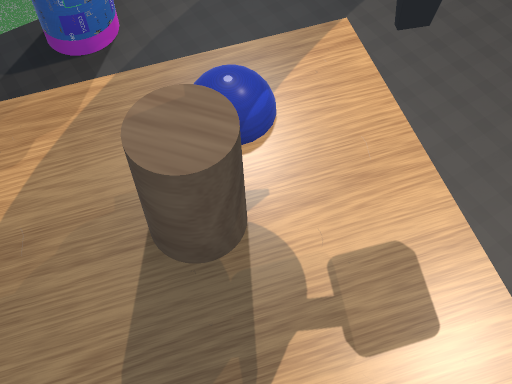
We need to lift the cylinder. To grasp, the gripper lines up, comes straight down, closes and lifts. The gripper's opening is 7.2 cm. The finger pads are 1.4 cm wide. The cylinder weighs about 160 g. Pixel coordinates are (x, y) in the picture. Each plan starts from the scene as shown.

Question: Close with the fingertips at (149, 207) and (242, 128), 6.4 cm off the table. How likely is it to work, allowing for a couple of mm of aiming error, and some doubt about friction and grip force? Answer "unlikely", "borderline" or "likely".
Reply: likely

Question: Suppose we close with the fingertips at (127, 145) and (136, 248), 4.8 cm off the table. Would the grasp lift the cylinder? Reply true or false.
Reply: false

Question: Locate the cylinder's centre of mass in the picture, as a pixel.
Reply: (190, 178)

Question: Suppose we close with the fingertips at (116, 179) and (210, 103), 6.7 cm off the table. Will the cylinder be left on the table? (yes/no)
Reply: no

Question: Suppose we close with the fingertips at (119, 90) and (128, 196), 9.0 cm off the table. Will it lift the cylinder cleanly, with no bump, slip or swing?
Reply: No.

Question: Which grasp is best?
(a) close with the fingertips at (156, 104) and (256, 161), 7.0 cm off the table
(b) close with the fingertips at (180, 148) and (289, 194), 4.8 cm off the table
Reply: (a)

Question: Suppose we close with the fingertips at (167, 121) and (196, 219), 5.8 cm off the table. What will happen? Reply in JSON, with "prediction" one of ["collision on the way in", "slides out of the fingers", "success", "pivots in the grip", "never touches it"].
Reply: {"prediction": "success"}

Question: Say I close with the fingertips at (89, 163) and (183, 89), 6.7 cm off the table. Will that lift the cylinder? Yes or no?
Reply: No

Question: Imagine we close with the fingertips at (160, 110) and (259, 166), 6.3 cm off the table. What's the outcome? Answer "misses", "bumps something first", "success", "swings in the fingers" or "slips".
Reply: success

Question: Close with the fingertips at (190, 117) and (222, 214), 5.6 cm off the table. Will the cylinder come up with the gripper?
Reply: Yes
